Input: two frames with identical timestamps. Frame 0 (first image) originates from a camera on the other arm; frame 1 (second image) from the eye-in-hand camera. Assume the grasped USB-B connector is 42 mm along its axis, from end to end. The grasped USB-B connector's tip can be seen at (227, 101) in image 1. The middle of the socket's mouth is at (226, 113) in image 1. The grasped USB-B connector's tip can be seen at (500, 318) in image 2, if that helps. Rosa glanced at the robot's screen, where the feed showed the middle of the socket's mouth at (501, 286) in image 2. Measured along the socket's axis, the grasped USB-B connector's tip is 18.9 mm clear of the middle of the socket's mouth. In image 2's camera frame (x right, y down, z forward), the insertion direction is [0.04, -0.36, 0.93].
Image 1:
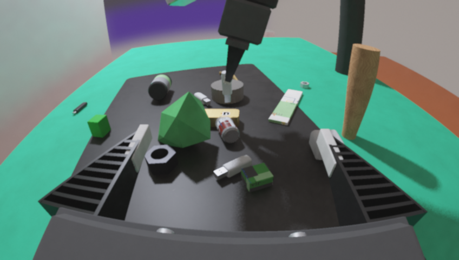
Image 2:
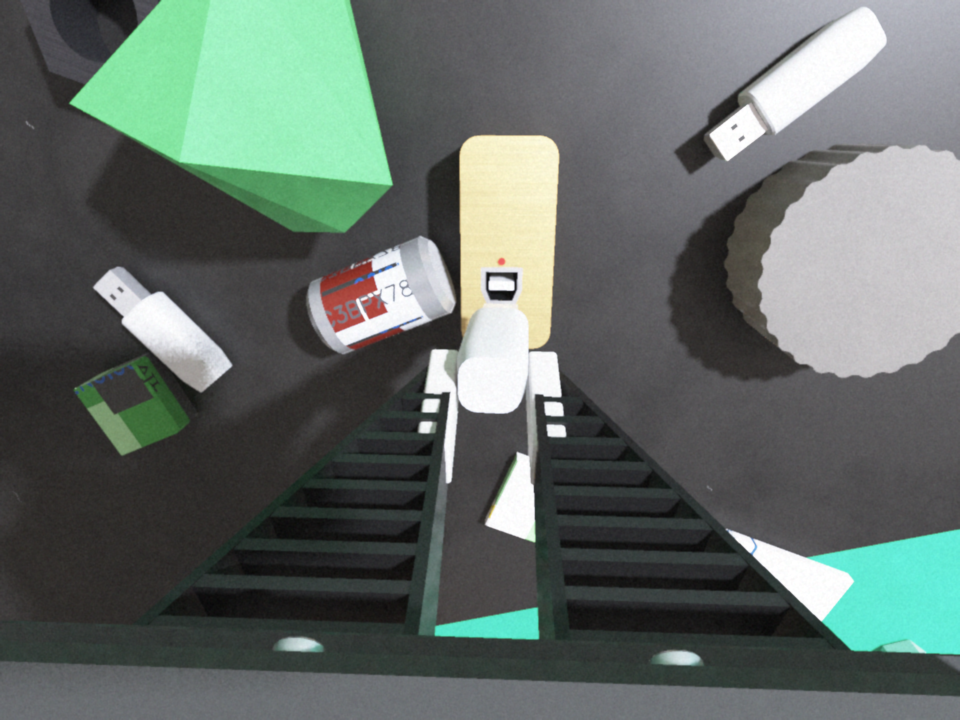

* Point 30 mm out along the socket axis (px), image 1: (225, 93)
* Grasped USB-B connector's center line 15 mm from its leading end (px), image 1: (227, 91)
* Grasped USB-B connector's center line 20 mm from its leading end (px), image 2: (496, 344)
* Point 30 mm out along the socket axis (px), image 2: (500, 319)
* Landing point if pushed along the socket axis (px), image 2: (501, 297)
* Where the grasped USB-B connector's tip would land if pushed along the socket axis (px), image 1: (228, 113)
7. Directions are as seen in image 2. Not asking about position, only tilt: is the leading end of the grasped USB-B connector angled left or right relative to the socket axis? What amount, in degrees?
2° right
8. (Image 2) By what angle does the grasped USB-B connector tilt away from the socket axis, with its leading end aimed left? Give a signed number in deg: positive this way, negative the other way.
-2
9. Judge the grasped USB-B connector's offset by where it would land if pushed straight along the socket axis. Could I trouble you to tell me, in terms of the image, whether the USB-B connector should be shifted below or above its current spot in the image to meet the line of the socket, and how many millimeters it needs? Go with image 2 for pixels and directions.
Above, 3 mm
